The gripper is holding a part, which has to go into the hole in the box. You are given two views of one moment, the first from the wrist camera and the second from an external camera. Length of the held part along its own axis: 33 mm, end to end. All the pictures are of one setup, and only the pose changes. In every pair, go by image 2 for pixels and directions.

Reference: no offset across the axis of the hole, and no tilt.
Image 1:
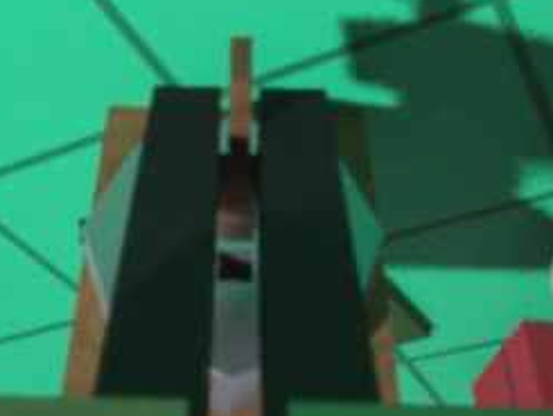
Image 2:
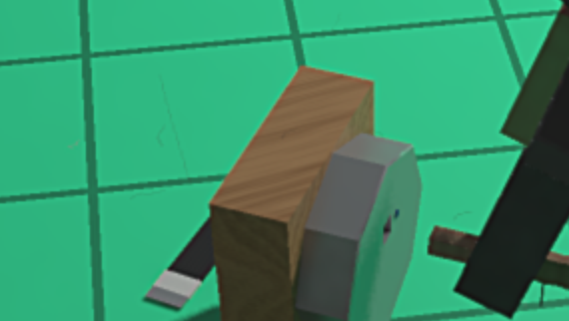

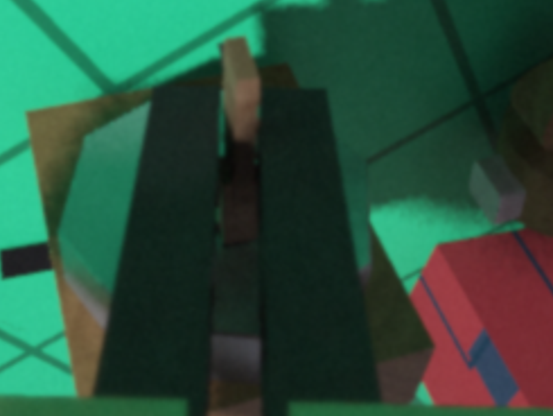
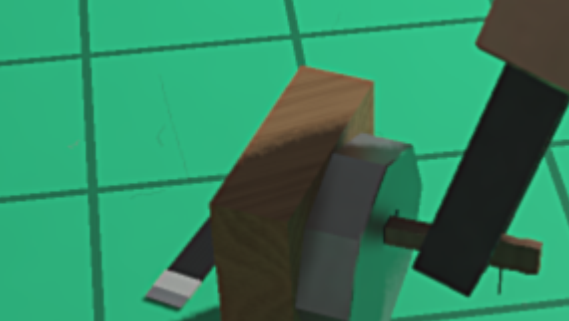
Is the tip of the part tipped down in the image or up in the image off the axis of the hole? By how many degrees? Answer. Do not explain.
down, 3°
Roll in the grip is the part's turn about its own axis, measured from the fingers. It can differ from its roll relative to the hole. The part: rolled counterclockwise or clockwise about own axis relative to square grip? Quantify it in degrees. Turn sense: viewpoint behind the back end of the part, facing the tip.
counterclockwise, 12°
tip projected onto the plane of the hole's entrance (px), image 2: (387, 229)
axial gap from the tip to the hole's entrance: 0 mm

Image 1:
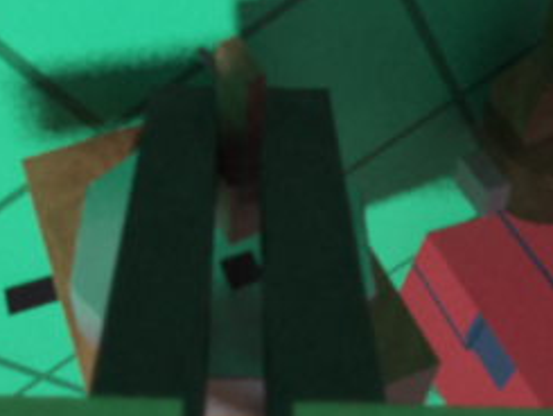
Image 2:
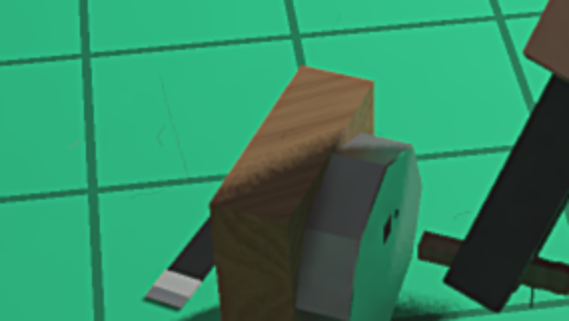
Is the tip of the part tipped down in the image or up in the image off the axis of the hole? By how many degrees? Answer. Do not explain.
0°
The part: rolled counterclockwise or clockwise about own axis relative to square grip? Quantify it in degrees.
counterclockwise, 28°
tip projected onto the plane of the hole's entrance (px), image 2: (387, 237)
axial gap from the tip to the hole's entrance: 8 mm
